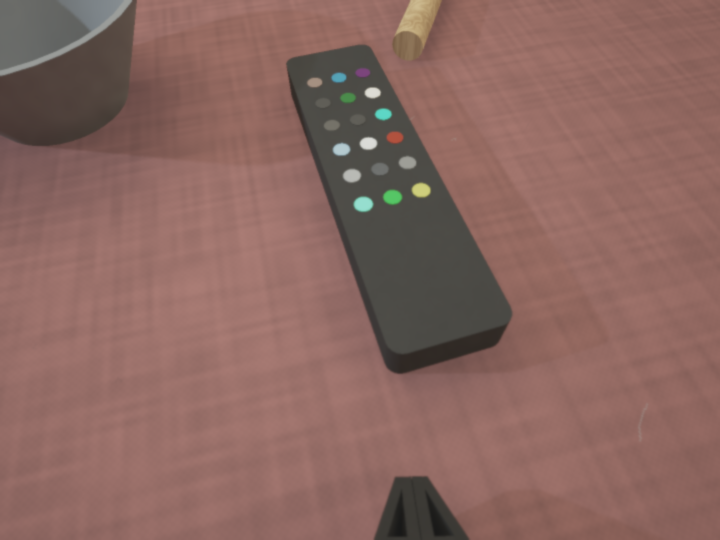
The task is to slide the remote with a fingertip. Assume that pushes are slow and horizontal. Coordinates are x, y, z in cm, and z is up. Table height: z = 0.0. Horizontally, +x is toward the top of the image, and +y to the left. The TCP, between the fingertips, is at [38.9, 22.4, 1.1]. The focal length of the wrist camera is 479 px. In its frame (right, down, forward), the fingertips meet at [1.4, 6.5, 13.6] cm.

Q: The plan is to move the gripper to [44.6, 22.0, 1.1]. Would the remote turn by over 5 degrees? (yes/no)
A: no

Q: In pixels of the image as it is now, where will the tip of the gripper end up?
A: [412, 320]

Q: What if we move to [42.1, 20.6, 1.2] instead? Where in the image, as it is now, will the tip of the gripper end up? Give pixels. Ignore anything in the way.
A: [461, 389]

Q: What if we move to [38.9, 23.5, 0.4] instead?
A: [369, 504]
